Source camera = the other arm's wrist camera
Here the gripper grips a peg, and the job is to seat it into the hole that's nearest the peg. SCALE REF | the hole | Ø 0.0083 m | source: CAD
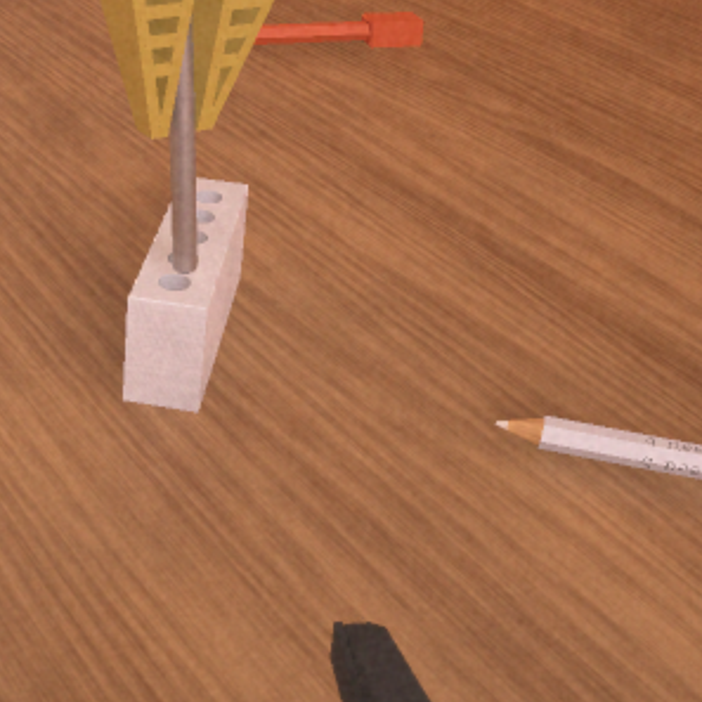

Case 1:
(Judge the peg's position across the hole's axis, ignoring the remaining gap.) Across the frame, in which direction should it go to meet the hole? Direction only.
left
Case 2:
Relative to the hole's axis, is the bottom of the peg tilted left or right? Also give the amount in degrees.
right, 4.3 deg
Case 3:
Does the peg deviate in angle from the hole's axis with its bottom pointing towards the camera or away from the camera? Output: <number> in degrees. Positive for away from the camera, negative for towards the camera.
1.9
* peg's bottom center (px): (185, 268)
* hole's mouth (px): (174, 282)
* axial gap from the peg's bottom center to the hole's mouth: 3 mm
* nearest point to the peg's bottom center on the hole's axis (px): (175, 269)
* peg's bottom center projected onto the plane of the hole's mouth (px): (184, 281)
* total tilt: 4.7 deg
